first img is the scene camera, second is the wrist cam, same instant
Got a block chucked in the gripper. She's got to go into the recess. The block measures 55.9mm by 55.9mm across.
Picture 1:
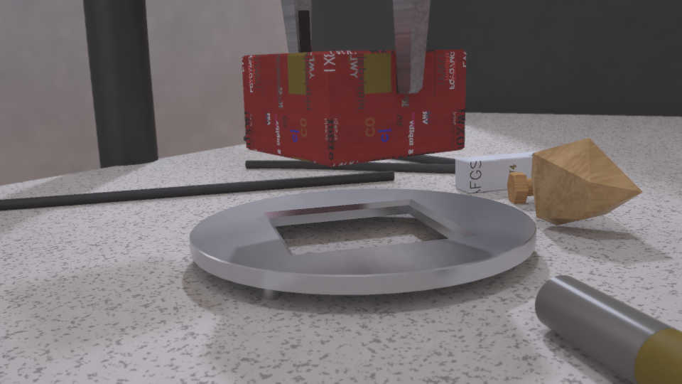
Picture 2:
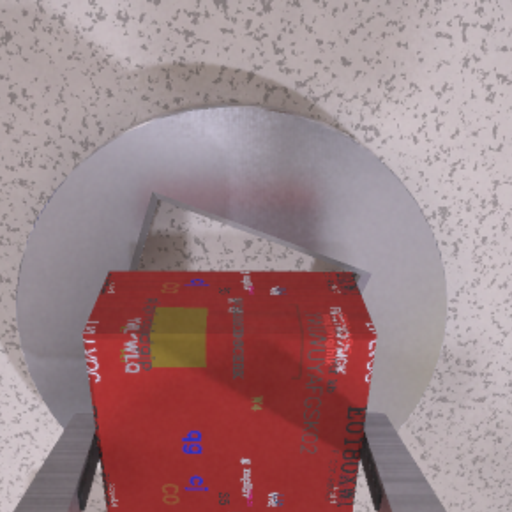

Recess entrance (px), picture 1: x=360, y=222
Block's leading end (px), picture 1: x=352, y=149
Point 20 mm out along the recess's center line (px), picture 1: x=358, y=168
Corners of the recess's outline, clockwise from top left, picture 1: x=268, y=213, x=408, y=200, x=469, y=234, x=295, y=252
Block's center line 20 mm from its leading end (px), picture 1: x=351, y=93
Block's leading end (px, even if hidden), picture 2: x=230, y=375
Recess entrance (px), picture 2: x=225, y=334
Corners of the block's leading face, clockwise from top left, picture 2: x=113, y=273, x=347, y=273, x=327, y=460, x=132, y=459
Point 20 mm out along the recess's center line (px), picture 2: x=224, y=367
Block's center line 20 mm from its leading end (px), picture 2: x=229, y=418
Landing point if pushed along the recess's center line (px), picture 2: x=230, y=329
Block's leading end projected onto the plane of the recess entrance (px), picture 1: x=354, y=222
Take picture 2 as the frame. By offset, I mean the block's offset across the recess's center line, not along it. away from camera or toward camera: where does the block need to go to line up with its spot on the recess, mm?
away from camera, 2 mm
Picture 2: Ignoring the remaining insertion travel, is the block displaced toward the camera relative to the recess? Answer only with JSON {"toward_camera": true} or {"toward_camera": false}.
{"toward_camera": true}
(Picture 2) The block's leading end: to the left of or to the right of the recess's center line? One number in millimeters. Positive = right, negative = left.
+1
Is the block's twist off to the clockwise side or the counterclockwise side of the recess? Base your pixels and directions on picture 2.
counterclockwise
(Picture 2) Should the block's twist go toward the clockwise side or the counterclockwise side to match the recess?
clockwise
